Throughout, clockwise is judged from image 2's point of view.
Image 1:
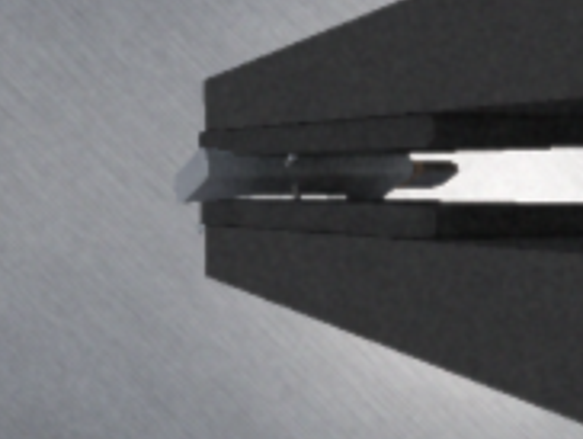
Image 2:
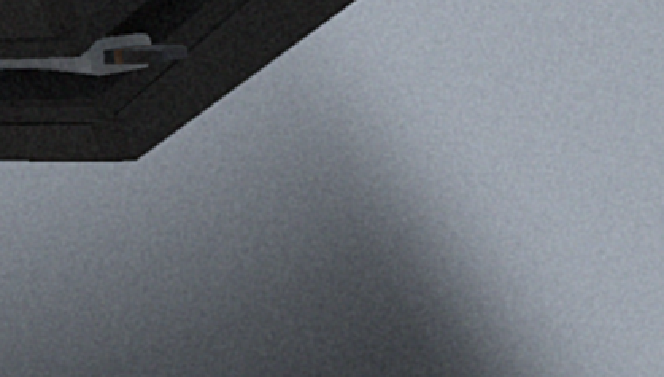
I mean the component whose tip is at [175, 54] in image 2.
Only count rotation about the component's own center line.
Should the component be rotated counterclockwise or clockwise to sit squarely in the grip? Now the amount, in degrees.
23° counterclockwise
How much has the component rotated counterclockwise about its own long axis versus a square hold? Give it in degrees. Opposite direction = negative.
-23
